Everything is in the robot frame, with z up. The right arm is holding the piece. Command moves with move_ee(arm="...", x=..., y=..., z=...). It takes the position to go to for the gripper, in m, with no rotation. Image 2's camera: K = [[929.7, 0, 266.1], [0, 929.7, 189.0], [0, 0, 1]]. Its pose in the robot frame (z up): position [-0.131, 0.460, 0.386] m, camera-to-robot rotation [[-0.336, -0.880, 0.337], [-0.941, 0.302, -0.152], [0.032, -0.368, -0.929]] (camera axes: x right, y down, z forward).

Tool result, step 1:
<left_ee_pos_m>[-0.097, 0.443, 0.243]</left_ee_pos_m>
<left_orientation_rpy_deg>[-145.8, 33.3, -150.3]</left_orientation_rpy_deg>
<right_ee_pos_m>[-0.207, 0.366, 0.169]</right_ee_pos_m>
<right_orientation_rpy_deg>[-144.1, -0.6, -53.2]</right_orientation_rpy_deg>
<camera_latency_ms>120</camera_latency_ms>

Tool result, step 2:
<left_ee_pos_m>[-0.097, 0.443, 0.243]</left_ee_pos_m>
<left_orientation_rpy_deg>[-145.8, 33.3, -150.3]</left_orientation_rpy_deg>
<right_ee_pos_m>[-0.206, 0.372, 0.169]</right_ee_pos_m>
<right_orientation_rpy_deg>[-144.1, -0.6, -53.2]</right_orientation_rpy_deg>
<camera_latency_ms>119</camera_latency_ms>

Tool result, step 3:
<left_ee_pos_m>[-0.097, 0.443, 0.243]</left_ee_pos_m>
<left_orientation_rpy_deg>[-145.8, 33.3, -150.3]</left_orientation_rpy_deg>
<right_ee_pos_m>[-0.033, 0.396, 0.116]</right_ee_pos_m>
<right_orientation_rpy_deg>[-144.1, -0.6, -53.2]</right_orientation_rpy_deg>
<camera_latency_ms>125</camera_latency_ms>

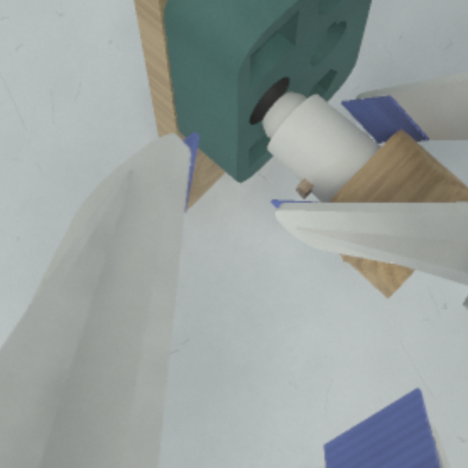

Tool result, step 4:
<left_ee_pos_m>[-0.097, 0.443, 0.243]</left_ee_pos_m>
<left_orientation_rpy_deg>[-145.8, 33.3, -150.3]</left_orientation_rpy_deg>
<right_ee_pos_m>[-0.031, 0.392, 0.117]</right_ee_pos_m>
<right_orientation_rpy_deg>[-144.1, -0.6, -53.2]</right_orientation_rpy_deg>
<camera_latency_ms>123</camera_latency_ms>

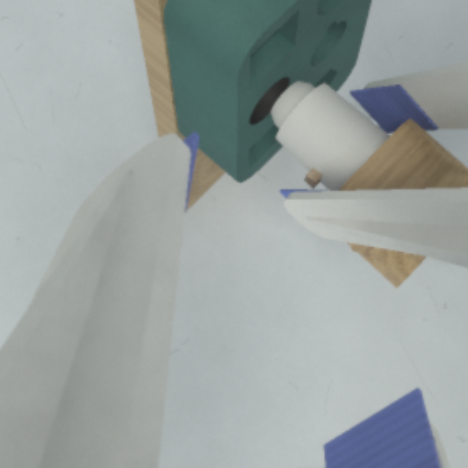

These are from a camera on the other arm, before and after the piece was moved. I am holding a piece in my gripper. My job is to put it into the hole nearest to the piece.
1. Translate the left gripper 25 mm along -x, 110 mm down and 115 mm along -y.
move_ee(arm="left", x=-0.122, y=0.328, z=0.133)
